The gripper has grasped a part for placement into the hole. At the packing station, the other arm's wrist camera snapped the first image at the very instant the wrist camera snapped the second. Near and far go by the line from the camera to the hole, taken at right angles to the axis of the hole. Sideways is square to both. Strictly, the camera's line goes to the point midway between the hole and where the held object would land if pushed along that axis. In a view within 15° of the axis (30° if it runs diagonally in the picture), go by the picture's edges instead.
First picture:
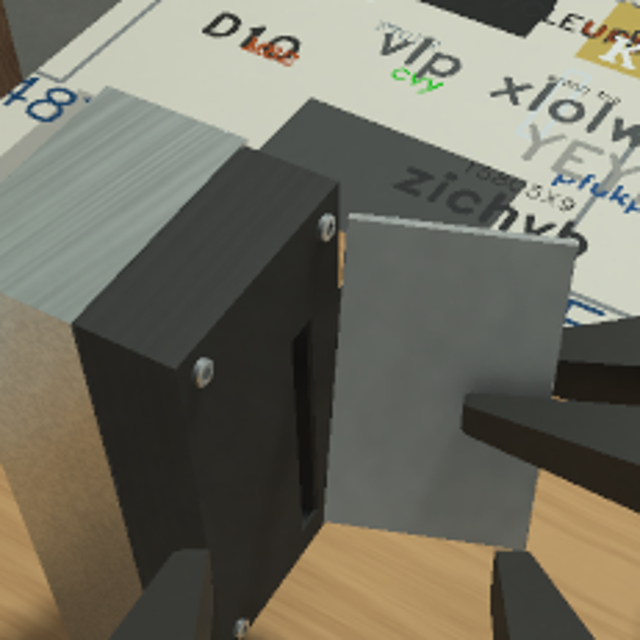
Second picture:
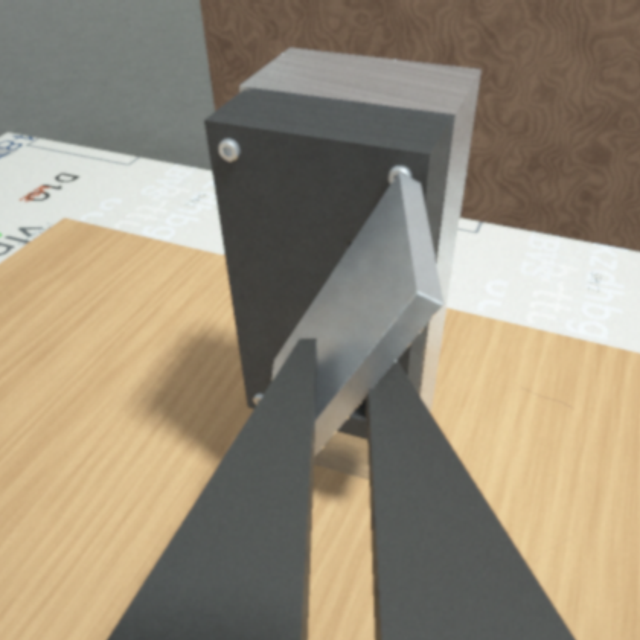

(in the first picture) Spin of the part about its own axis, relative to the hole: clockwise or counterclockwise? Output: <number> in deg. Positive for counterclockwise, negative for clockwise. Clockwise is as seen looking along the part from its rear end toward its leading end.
-29.3
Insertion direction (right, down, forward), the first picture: [-0.87, -0.42, 0.26]
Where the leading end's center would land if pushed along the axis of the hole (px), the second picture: (351, 262)
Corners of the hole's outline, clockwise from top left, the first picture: (309, 322), (317, 509), (304, 527), (293, 342)
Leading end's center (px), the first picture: (336, 375)
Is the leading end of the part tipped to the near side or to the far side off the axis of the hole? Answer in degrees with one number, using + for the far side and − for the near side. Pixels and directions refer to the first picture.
-11.8
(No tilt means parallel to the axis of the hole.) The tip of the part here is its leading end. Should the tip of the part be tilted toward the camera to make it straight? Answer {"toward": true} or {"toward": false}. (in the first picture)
{"toward": false}
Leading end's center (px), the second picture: (338, 281)
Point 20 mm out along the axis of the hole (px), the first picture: (394, 474)
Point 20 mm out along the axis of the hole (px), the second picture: (330, 395)
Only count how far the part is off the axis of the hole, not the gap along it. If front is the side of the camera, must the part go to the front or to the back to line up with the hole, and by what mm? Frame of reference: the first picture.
To the back, 20.2 mm.
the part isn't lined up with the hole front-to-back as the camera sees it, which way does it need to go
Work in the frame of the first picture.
back, away from the camera
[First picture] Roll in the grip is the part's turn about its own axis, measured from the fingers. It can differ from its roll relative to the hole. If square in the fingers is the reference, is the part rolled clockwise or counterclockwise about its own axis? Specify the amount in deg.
29.3° clockwise
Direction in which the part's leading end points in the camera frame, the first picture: [-0.98, -0.15, 0.10]
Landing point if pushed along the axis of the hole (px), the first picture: (296, 358)
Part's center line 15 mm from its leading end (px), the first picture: (418, 386)
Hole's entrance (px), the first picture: (306, 434)
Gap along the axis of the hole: 8.2 mm
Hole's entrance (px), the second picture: (357, 341)
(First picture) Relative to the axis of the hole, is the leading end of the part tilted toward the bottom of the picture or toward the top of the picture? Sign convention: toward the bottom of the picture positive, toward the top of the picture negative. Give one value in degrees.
15.8
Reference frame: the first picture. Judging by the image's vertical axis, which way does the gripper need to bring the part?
Down
